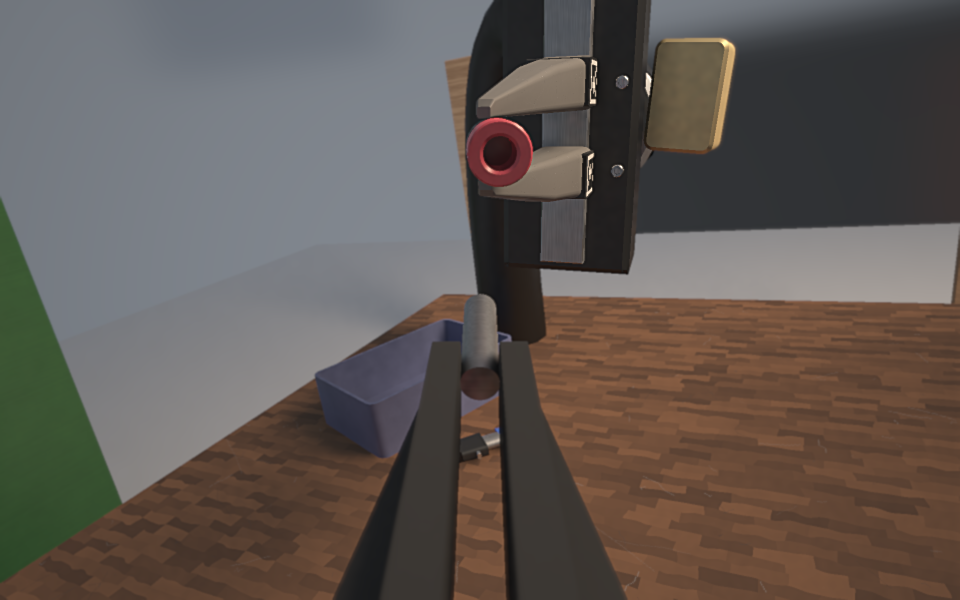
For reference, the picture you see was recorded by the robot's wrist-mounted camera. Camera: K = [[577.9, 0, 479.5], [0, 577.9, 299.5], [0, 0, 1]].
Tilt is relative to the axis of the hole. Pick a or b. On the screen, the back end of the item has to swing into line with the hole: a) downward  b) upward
b
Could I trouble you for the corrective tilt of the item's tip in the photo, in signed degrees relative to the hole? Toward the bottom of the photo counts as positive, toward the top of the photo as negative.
+7°
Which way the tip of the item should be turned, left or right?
It should be turned to the left.
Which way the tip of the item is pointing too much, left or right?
It points too much to the right.
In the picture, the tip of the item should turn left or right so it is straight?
left
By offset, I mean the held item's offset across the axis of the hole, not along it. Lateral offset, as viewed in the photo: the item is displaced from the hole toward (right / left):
Left
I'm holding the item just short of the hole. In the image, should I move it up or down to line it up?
up
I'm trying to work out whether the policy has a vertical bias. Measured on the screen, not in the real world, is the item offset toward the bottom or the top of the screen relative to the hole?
Bottom
